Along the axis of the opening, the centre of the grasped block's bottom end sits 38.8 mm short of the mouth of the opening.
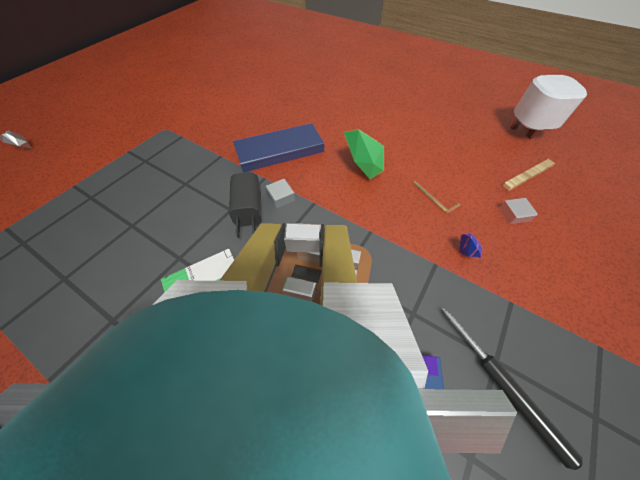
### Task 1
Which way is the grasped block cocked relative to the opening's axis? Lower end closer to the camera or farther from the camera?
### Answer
farther
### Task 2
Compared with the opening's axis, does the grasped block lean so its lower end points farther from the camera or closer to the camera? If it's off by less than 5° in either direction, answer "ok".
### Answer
farther
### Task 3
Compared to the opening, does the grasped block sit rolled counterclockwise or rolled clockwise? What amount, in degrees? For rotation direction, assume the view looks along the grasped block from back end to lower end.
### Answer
13° counterclockwise
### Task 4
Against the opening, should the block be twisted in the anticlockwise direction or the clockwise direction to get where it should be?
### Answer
clockwise
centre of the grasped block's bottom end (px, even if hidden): (304, 245)
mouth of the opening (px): (306, 273)
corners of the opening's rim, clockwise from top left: (295, 264), (322, 270), (318, 283), (291, 276)
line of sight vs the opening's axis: 26°
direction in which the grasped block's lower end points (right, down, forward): [-0.05, 0.42, 0.91]
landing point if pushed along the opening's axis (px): (307, 271)
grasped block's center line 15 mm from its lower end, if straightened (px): (302, 232)
